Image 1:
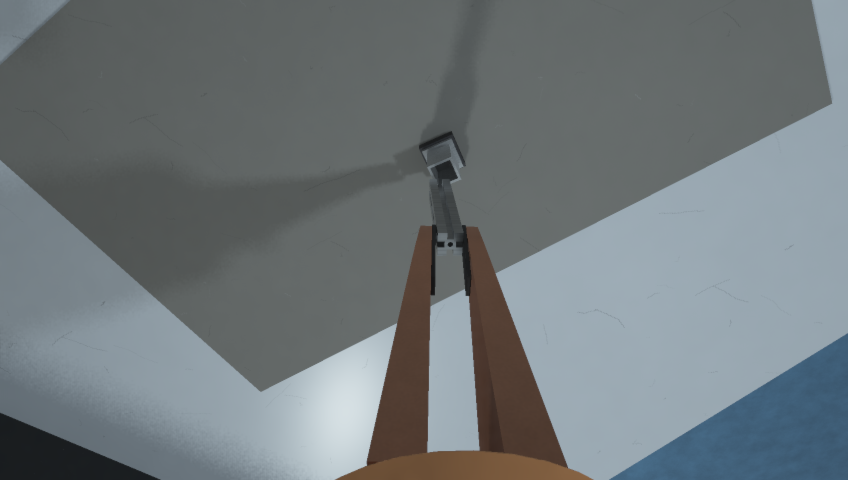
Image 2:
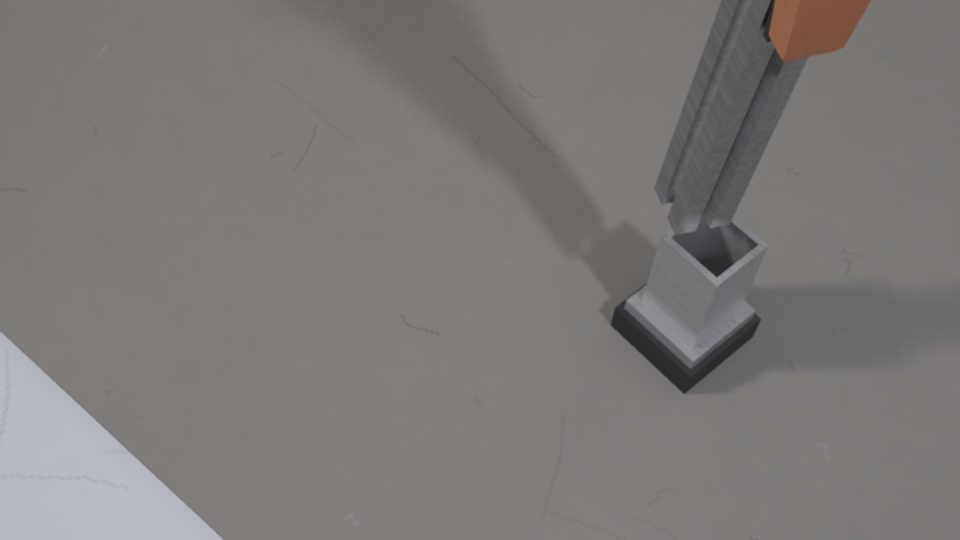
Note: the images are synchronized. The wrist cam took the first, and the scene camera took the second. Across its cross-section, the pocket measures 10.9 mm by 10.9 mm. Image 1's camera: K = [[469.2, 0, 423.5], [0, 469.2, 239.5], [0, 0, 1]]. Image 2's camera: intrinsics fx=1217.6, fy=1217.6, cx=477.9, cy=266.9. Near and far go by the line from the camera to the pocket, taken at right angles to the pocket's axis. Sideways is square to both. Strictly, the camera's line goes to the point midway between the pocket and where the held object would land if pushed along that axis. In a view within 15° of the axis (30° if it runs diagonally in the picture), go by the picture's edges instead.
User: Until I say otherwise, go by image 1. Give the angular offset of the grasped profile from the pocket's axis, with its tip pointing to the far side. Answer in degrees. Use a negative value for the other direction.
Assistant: +1.1

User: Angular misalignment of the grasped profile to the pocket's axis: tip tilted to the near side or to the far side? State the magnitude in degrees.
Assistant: far side, 1.1°

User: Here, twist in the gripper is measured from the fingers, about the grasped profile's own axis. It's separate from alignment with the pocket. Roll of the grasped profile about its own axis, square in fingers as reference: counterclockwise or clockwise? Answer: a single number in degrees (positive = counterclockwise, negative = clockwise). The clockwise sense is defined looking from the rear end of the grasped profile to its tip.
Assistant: +0.1

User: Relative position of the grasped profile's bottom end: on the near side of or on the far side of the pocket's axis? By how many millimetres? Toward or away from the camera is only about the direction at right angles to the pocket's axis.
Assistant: far side, 4.6 mm

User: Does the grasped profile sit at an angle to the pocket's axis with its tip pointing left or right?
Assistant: left

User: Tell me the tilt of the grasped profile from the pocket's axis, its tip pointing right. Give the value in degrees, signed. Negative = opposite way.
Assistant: -2.8

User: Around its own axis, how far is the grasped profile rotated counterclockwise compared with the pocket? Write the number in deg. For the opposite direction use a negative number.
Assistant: -25.1

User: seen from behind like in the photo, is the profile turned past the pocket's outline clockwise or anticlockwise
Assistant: clockwise
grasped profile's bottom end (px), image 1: [439, 188]
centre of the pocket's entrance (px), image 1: [444, 173]
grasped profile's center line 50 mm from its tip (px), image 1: [448, 234]
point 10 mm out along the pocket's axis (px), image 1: [445, 180]
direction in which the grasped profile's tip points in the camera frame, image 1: [-0.05, -0.47, 0.88]
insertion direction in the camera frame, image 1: [0.00, -0.49, 0.87]
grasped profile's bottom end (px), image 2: [691, 205]
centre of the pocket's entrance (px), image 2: [714, 241]
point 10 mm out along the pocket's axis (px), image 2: [727, 206]
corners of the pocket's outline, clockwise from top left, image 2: [670, 237], [712, 206], [758, 244], [716, 277]
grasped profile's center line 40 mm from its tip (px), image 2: [758, 44]
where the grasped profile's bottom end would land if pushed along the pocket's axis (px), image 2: [682, 234]
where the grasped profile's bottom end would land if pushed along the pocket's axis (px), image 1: [438, 182]

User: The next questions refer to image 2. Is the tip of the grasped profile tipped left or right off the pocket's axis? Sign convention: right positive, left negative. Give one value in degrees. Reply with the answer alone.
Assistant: -2.7

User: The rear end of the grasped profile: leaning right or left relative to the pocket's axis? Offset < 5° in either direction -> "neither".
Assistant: neither

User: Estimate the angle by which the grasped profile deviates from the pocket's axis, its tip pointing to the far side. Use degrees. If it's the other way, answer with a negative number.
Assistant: +1.2
